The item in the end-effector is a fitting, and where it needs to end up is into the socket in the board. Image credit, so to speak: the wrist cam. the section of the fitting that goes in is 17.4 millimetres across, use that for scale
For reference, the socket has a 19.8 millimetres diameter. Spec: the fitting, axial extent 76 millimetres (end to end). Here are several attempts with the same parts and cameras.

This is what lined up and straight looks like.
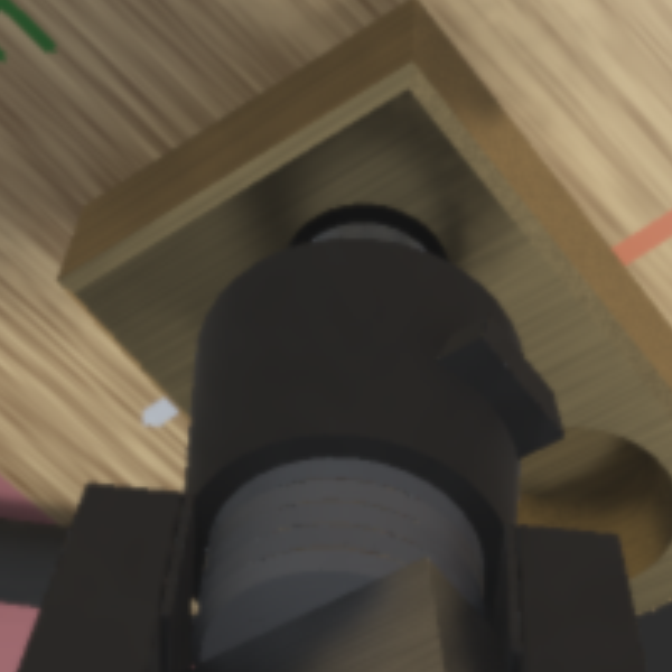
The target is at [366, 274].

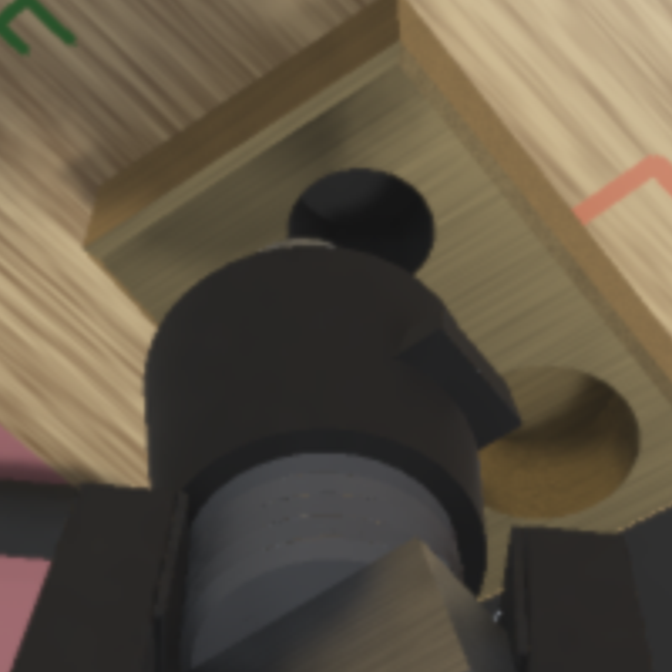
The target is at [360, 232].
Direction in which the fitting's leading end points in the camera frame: [0.00, -0.44, 0.90]

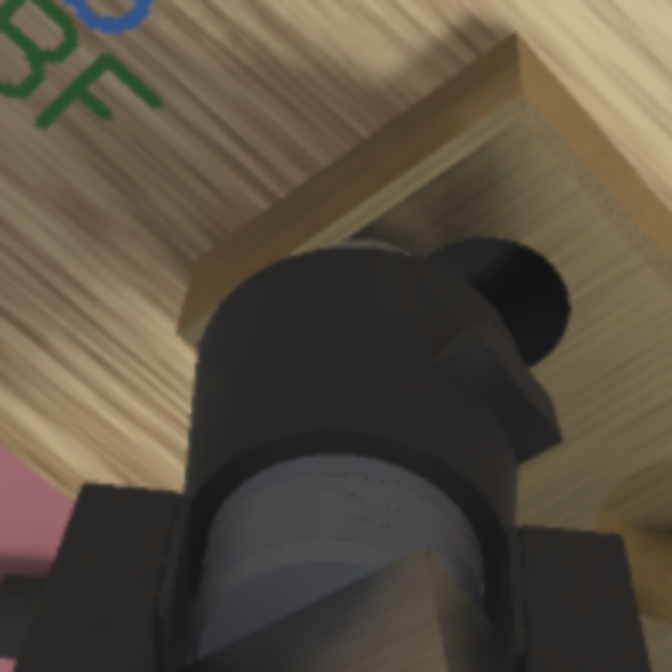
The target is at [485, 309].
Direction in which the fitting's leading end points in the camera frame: [0.12, -0.44, 0.89]

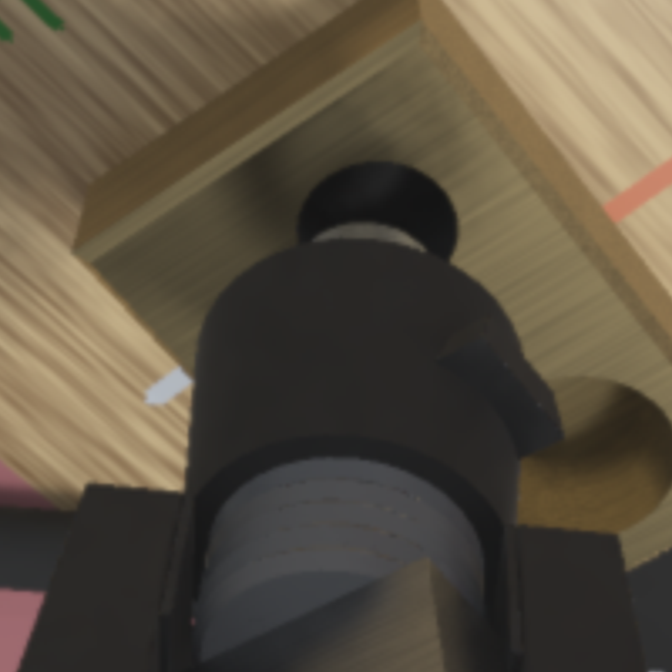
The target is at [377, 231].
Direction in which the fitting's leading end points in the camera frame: [0.12, -0.48, 0.87]

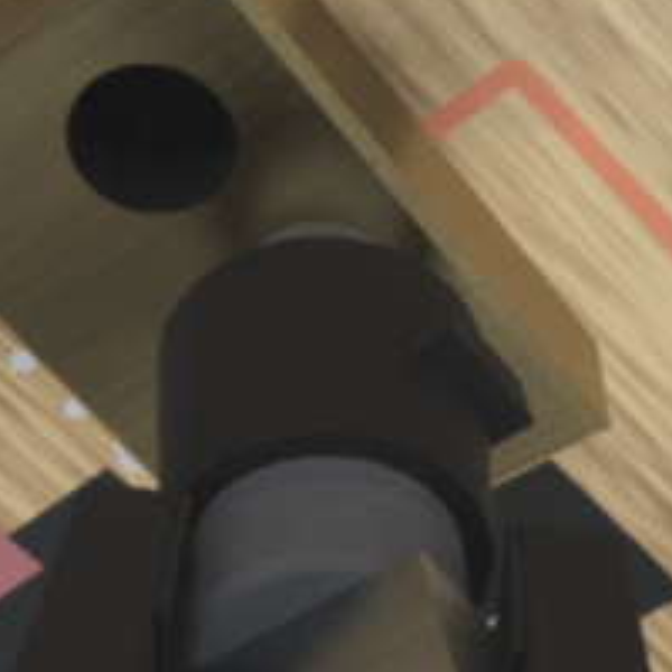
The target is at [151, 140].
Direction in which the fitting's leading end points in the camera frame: [0.03, -0.48, 0.87]
